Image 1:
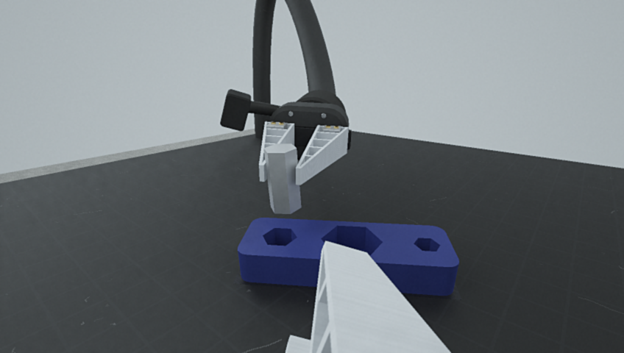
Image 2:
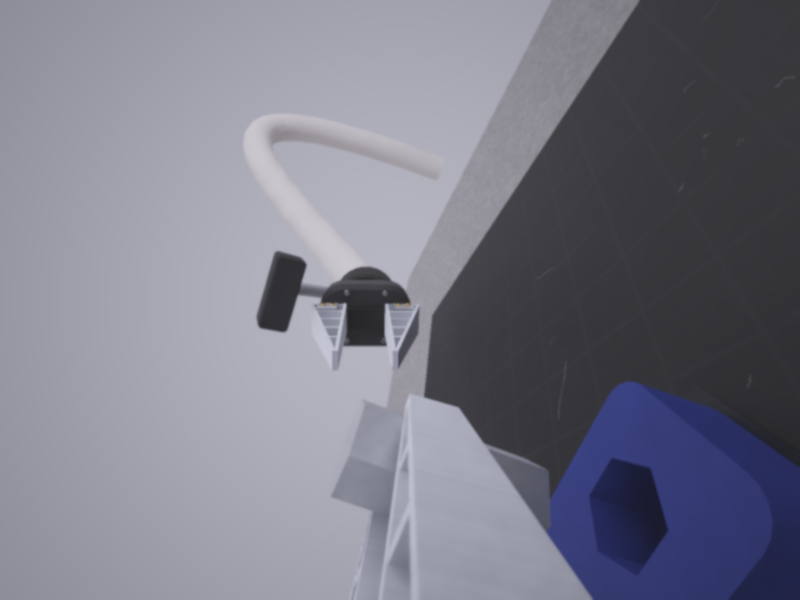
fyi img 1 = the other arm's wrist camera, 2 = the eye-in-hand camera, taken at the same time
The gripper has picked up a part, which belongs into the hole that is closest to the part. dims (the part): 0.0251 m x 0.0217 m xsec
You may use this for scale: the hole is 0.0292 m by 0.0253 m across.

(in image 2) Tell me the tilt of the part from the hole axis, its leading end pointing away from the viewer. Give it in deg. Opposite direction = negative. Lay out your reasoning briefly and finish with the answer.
If it were straight, the part would be seen about 62° from end-on
It's seen about 60° from end-on
Its tail end leans 62 - 60 = 2° toward the viewer, so its leading end points away from the viewer
Answer: 2
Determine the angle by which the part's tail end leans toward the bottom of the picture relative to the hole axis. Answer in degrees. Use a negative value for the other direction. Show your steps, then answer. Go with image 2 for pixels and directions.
Leading end at (524, 506)
30 mm back along its center line: (418, 468)
If it were straight, that would be at (416, 473)
The difference has a component of 5.0 px toward the top of the picture
At about 4.27 px/mm, that's 5.0 / 4.27 = 1.2 mm
Its tail end leans asin(1.2 / 30) = 2° that way, so its leading end points toward the bottom of the picture
Answer: -2
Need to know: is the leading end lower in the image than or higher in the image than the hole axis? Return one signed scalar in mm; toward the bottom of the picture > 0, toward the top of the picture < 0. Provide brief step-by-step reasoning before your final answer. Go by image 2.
Leading end at (524, 506), hole at (623, 510)
Gap along the axis ≈ 26.6 mm
Pushed straight in, it lands at (616, 534)
Its miss has a component of 24.8 px toward the bottom of the picture
Scale that way ≈ 4.14 px/mm
Offset = 24.8 / 4.14 = 6.0 mm
Answer: 6.0
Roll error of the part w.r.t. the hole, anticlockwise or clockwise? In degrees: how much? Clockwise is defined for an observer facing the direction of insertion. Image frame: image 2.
3 deg clockwise
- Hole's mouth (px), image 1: (279, 236)
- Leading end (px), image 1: (285, 207)
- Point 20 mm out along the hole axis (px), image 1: (278, 215)
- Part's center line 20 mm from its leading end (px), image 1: (283, 184)
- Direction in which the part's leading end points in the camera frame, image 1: [0.06, 0.92, 0.39]
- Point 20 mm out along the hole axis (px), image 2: (554, 489)
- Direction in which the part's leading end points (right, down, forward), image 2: [0.93, 0.36, 0.09]
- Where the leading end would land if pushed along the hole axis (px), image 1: (287, 235)
